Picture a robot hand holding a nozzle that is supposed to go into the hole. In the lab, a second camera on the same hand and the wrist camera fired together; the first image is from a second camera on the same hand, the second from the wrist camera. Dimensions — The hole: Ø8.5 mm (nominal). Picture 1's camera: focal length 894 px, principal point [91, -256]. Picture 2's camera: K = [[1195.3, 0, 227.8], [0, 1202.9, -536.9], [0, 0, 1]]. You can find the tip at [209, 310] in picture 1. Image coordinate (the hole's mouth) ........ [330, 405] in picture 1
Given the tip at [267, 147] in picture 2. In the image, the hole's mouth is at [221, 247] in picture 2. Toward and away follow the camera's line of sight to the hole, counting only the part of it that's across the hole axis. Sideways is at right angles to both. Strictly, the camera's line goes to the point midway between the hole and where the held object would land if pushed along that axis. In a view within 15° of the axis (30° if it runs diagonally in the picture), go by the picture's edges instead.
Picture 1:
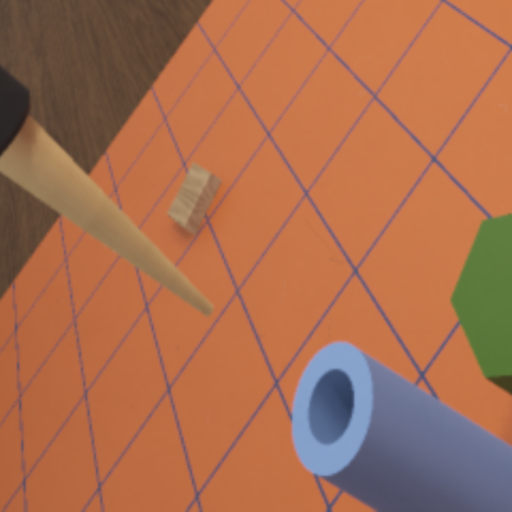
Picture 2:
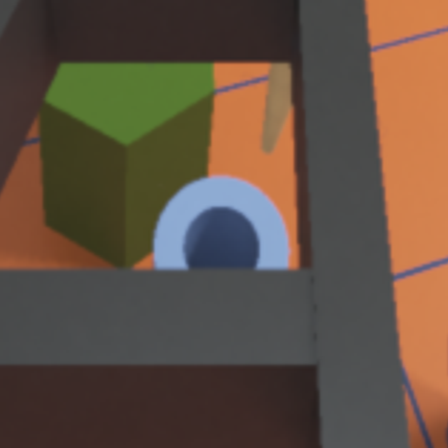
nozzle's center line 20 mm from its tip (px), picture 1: [89, 207]
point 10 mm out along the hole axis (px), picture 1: [270, 368]
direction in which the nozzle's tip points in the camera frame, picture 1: [0.74, 0.67, 0.07]
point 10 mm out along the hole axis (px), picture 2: [226, 201]
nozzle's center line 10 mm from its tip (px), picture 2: [283, 82]
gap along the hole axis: 23 mm
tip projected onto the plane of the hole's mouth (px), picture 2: [252, 258]
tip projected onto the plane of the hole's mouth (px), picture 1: [350, 398]
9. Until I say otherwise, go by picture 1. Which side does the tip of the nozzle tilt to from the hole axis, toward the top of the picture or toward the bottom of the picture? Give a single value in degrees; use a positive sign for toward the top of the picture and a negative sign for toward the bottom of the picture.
-7.6
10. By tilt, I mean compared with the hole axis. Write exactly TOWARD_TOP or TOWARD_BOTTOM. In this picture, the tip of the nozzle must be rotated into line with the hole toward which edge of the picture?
TOWARD_TOP
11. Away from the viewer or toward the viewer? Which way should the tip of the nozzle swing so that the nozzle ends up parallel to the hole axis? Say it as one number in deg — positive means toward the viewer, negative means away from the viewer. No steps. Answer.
-0.7
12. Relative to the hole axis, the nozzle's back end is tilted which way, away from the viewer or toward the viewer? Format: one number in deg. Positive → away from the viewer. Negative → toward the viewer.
0.7
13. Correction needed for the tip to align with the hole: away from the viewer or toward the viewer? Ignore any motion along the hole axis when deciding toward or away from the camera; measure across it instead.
away
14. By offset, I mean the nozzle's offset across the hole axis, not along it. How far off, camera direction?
3 mm too close to the camera.
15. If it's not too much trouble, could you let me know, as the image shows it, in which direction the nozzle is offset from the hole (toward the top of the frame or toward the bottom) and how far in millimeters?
Toward the top of the frame, 2 mm
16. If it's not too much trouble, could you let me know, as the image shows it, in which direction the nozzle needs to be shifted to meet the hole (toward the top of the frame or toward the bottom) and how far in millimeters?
Toward the bottom of the frame, 2 mm
